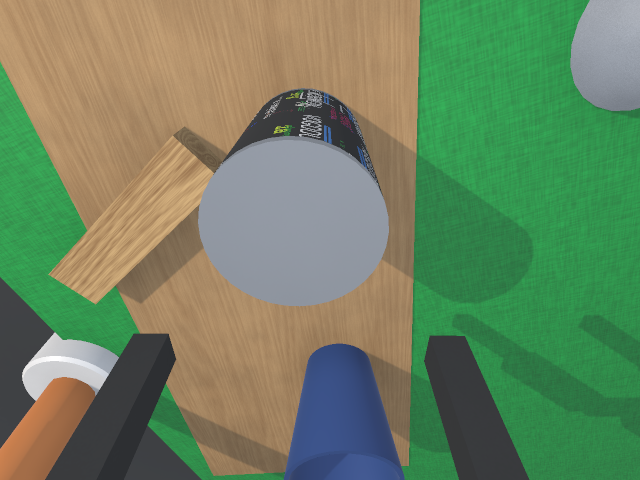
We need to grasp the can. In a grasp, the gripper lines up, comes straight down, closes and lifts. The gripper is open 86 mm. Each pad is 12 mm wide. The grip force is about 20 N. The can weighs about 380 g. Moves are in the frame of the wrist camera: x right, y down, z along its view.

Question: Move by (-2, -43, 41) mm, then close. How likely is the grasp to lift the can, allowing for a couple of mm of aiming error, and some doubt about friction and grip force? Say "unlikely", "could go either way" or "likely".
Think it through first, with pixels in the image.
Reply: Open fingertips: (206, 223) and (395, 224)
Their height above the table: 87 mm
Way in: clear.
The fingers overlap it by 23 mm from their tips.
Width at the pads: 73 mm
Once gripped, the pads press on it about 5° from head-on.
Weight: about 380 g
Center of mass: (301, 181), 8 mm horizontally from the middle of where it's gripped
The pads can hold that.
Answer: likely

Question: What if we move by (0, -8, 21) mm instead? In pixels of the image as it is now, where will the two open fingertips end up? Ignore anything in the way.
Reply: (195, 307) and (410, 308)

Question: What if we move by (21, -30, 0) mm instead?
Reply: (235, 255) and (486, 256)
